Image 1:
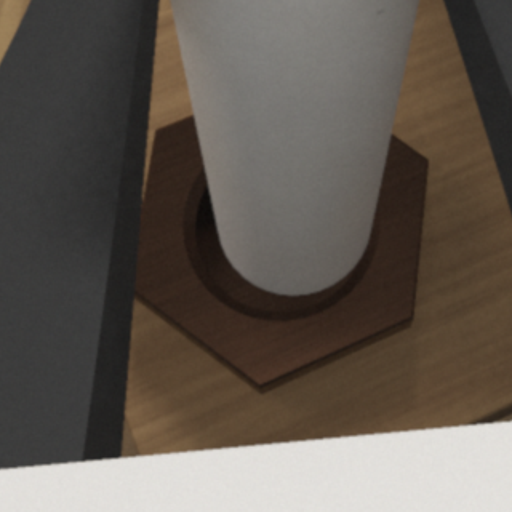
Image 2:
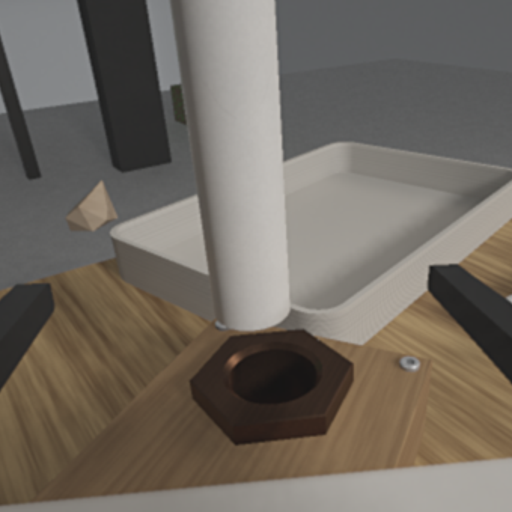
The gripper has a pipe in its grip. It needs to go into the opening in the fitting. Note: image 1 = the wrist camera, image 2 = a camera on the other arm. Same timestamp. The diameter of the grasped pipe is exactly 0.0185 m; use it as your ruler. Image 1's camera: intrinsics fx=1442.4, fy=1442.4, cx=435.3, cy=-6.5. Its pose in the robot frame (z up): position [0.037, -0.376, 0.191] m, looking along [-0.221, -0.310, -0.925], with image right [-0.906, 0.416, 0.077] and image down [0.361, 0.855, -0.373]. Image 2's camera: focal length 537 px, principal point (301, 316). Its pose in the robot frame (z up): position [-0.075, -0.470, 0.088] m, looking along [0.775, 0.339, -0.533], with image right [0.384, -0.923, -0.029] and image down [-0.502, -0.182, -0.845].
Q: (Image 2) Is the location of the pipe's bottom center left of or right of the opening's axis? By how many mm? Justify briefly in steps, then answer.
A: Bottom at (252, 309), opening at (272, 370)
Gap along the axis ≈ 18.2 mm
Pushed straight in, it lands at (257, 368)
Its miss has a component of 14.9 px left
Scale that way ≈ 3.84 px/mm
Offset = 14.9 / 3.84 = 3.9 mm
=> left, 3.9 mm
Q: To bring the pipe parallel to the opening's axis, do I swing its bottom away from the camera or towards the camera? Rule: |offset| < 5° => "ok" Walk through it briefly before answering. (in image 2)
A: Bottom at (252, 309)
50 mm back along its center line: (231, 91)
If it were straight, that would be at (232, 90)
The difference has a component of 0.8 px towards the camera
At about 0.9 px/mm, that's 0.8 / 0.9 = 0.9 mm
Its rear end leans asin(0.9 / 50) = 1° that way, so its bottom points away from the camera
=> ok
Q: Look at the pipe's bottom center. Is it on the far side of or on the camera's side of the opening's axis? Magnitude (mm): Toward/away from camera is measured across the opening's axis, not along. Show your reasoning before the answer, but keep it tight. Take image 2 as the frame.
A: Image 2: bottom at (252, 309), opening at (272, 370)
Image 1: bottom at (295, 218), opening at (282, 222)
Let g be the gap along the axis, d the offset away from image 2's camera, and s the offset to the right in image 2
s ≈ -3.9 mm
In image 2 it looks 15.3 mm out along the axis: 0.79 g + 0.61 d + 0.01 s = 15.3
In image 1 it looks 0.3 mm out along the axis: 0.23 g - 0.7 d + 0.68 s = 0.3
Solving: g = 18.1 mm, d = 1.7 mm
=> far side, 1.7 mm
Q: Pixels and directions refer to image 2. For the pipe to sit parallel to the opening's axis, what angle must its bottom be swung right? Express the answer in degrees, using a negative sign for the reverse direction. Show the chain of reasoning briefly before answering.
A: Bottom at (252, 309)
50 mm back along its center line: (231, 91)
If it were straight, that would be at (232, 90)
The difference has a component of 1.0 px left
At about 5.18 px/mm, that's 1.0 / 5.18 = 0.2 mm
Its rear end leans asin(0.2 / 50) = 0° that way
=> 0
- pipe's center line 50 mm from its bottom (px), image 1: (295, 82)
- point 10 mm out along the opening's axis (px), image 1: (280, 204)
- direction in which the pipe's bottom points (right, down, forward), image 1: [-0.09, 0.38, 0.92]
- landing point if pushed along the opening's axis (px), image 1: (296, 249)
